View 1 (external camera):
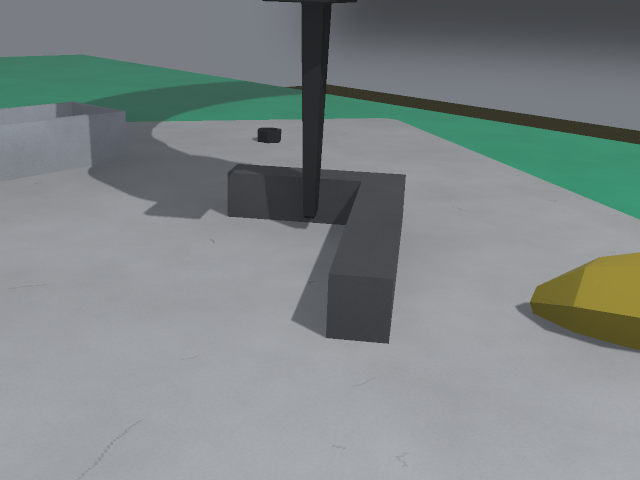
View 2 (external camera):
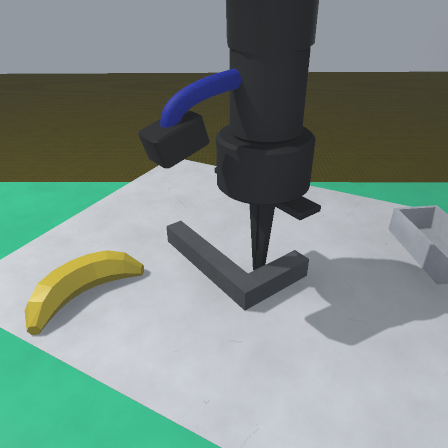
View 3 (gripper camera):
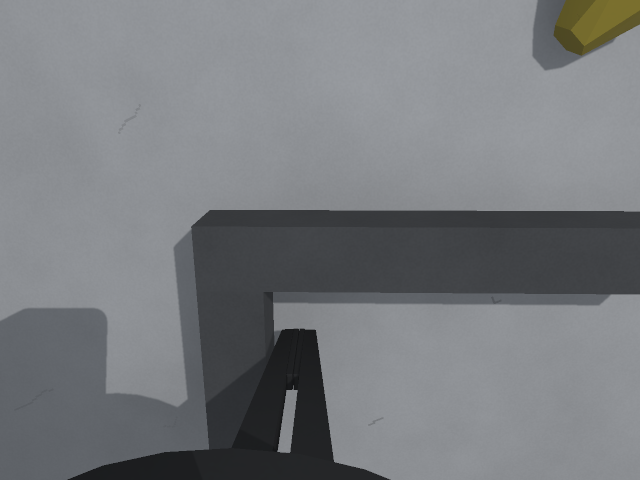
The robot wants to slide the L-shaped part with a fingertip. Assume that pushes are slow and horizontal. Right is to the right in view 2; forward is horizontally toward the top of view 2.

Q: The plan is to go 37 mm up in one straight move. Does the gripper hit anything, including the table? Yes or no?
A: No
